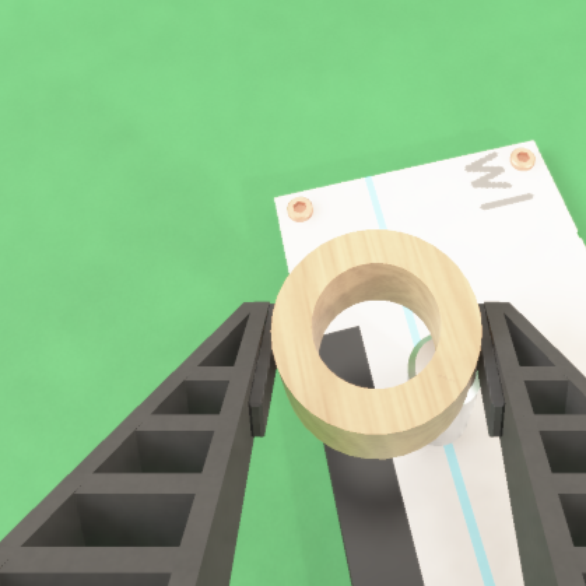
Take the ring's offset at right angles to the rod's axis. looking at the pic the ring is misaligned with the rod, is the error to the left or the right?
to the left
